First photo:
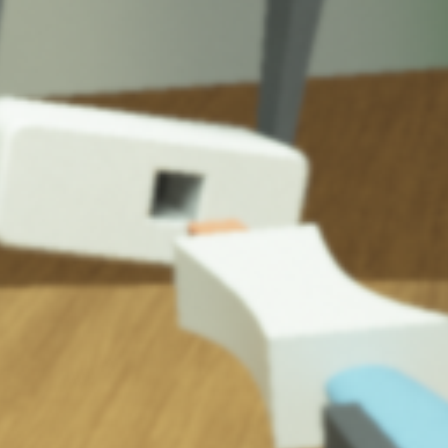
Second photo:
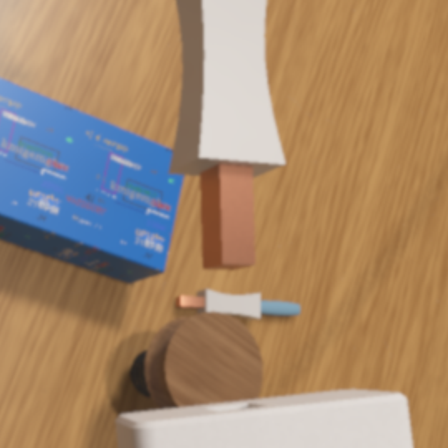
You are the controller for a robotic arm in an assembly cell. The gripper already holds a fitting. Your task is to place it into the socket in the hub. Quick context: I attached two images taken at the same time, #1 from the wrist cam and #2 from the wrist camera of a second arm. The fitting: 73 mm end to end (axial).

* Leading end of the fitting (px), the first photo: (212, 244)
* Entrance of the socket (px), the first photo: (177, 197)
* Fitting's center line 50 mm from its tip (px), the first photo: (386, 404)
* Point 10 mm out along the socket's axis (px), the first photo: (205, 215)
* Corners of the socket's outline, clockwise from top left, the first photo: (157, 170), (205, 176), (197, 225), (149, 219)
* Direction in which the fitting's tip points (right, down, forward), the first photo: [0.00, -0.10, 0.99]
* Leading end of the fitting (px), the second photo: (228, 267)
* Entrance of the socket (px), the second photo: (234, 407)
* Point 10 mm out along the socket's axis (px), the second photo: (225, 331)
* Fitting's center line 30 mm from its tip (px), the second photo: (222, 50)
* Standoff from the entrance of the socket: 18.6 mm
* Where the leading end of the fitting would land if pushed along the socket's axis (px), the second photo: (244, 404)
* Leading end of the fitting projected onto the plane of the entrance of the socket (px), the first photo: (159, 208)
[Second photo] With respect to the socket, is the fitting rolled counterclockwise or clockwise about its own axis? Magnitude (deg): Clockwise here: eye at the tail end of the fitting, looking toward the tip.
Counterclockwise, 13°
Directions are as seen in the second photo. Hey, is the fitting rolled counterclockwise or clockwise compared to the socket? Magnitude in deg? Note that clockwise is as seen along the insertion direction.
Counterclockwise, 13°
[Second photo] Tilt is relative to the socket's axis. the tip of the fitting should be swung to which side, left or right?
right
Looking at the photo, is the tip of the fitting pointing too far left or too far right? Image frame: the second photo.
It's pointing too far left.
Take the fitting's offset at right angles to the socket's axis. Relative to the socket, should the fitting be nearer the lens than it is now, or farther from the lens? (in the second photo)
Nearer
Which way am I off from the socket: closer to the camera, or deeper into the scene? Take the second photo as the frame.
Deeper into the scene.
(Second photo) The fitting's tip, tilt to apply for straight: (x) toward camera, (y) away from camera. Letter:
y
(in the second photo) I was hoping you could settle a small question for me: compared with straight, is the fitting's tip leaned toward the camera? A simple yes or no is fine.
Yes
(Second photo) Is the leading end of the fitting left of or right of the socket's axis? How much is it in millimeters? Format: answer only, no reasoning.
Right, 1.3 mm
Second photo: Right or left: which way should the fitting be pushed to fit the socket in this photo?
It should be pushed to the left.
